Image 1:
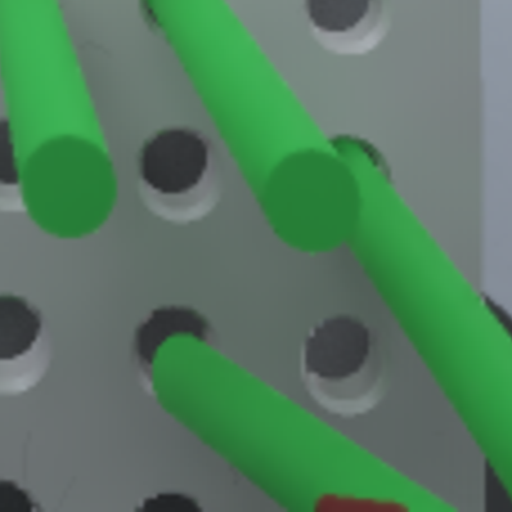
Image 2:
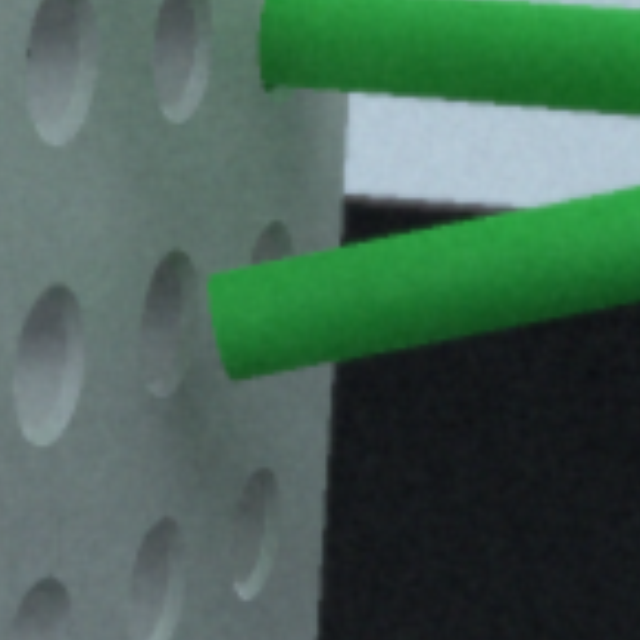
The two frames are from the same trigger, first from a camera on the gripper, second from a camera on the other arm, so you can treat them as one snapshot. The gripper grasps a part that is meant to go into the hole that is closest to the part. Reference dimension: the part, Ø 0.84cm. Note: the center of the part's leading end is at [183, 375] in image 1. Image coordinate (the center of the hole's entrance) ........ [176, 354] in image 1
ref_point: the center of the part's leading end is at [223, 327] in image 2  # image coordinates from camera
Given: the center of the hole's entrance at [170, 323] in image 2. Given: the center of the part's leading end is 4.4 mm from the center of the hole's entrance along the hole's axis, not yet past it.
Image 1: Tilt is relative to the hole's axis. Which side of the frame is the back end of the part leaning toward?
Right

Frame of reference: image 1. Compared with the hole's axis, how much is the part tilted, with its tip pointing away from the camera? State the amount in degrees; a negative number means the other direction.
10
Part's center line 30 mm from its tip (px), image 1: [320, 476]
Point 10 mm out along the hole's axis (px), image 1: [194, 409]
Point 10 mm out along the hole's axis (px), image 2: [292, 338]
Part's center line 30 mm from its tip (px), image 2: [615, 248]
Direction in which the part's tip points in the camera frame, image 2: [-0.96, 0.19, 0.19]
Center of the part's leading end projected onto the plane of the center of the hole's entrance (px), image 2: [170, 321]
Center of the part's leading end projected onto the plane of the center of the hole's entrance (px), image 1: [176, 352]
